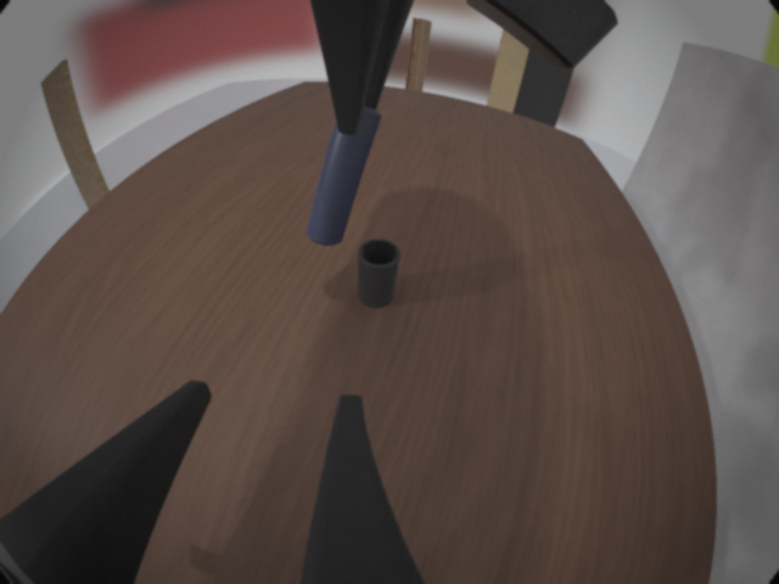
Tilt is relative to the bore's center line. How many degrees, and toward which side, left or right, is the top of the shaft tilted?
15.8 degrees, right

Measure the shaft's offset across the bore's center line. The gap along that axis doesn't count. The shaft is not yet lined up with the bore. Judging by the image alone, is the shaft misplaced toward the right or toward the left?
Toward the left

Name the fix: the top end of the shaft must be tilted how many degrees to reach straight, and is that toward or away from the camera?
15.5 degrees toward the camera

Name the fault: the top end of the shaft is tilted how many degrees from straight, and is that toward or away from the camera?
15.5 degrees away from the camera

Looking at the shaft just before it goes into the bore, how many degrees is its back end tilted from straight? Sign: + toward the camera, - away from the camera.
-15.5°

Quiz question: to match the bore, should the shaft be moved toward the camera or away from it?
Away from it

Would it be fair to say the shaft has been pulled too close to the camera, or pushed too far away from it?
pulled
